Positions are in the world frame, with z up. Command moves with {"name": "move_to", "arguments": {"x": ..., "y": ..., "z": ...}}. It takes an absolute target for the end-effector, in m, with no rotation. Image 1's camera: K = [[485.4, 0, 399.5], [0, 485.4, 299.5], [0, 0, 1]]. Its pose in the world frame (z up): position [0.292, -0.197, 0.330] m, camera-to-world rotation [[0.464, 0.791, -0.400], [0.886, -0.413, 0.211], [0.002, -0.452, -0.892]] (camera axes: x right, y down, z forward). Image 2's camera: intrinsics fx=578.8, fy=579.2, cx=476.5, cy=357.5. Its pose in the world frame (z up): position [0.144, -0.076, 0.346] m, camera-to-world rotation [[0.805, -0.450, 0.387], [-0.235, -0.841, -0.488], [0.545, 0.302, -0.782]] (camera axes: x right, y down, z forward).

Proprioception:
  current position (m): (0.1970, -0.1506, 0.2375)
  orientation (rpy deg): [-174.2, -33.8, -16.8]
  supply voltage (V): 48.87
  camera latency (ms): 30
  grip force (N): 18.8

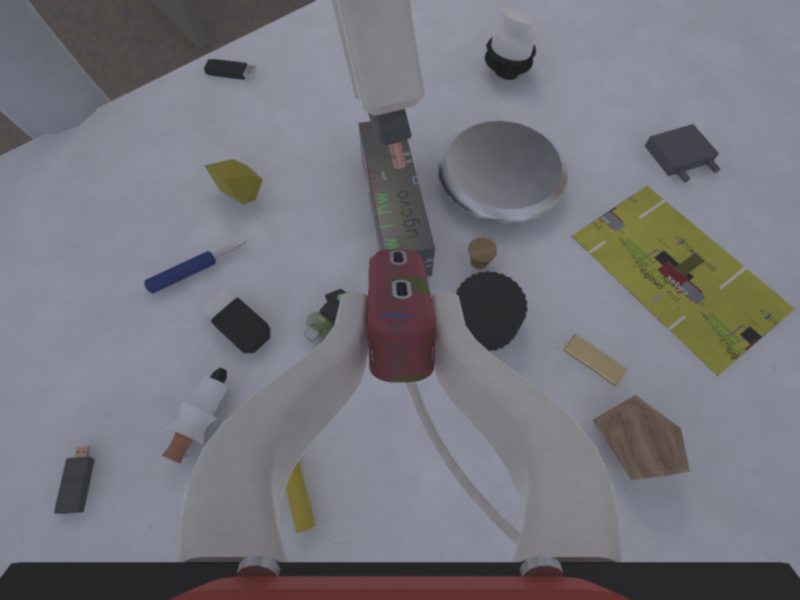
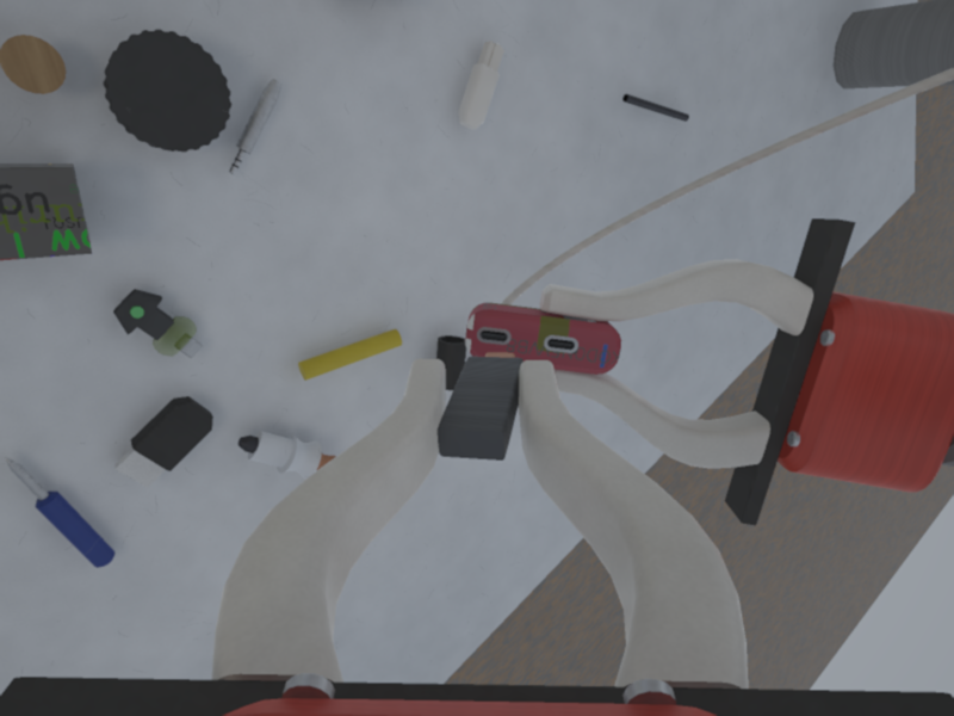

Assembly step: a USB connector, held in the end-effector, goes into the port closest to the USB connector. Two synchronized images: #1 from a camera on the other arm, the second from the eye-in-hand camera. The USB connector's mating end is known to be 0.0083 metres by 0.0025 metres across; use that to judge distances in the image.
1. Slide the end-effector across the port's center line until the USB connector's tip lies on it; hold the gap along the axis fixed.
{"name": "move_to", "arguments": {"x": 0.1956, "y": -0.1507, "z": 0.2367}}
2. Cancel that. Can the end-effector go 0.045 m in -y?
{"name": "move_to", "arguments": {"x": 0.1970, "y": -0.1956, "z": 0.2375}}
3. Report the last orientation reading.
[-174.2, -33.8, -16.8]
